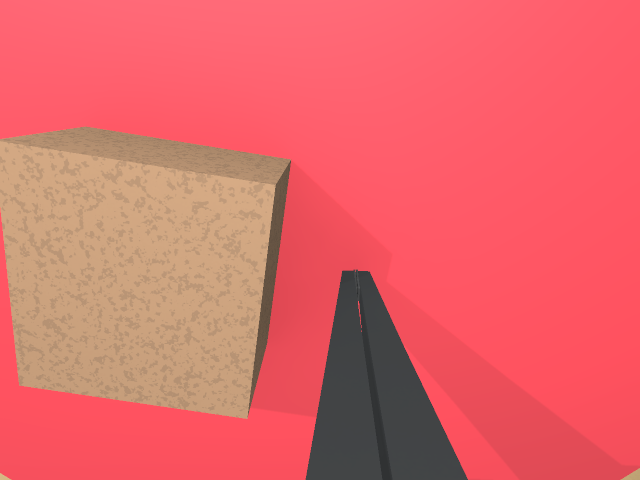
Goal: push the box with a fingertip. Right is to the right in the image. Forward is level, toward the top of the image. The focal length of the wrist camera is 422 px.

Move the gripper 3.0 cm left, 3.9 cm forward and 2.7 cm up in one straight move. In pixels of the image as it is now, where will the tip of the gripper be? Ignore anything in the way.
[261, 189]

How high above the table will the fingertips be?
3.2 cm

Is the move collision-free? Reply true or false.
false
